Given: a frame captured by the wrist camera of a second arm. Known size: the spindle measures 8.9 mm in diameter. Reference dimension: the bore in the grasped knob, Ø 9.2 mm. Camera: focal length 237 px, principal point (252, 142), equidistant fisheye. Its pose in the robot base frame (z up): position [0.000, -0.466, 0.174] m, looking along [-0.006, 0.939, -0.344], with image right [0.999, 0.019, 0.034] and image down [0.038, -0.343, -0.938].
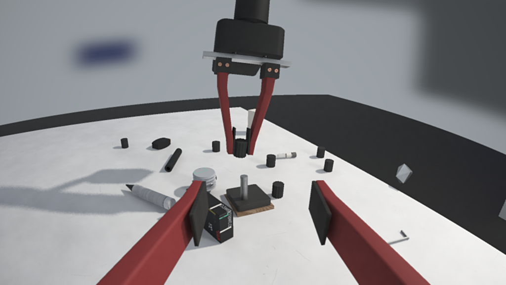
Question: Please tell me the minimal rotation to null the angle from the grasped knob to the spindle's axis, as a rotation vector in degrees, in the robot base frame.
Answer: [-6, -8, 0]
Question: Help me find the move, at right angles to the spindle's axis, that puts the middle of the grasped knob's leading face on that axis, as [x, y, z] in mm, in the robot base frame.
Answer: [5.4, -7.6, 0.7]
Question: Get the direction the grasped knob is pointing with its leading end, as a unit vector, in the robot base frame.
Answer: [-0.10, 0.03, -0.99]
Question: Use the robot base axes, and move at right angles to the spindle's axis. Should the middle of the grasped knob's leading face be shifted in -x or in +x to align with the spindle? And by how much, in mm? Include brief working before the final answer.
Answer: Move right ≈ 4.9 mm, along [1.00, 0.07, 0.03]
Move away from the camera ≈ -8.0 mm, along [-0.06, 1.00, -0.07]
x: 4.9 × 1.0 + -8.0 × -0.06 = 5.4 mm
=> +x, 5.4 mm
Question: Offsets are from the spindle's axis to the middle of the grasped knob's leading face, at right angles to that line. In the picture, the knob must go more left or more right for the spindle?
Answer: More right
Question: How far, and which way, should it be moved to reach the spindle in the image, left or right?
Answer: 4.9 mm right
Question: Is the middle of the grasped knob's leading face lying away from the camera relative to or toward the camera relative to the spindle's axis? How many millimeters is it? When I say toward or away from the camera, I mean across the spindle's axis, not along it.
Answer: Hard to tell from this view: somewhere between 1.0 mm away and 14.0 mm away. A closer look or another angle would help.
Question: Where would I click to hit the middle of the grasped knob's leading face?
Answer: (239, 155)
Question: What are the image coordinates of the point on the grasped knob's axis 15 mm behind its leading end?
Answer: (241, 143)
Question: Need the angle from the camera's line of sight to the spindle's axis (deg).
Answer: 66°
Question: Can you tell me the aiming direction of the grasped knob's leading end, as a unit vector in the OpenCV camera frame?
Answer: [-0.13, 0.92, 0.37]
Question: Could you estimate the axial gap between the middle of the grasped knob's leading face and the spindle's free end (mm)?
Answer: 23.1 mm
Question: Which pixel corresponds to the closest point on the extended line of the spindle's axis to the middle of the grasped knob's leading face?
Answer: (243, 157)
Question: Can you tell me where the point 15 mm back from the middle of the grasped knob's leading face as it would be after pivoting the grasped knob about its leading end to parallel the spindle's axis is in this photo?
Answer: (239, 143)
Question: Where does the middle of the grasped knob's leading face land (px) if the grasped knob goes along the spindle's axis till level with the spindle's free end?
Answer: (239, 173)
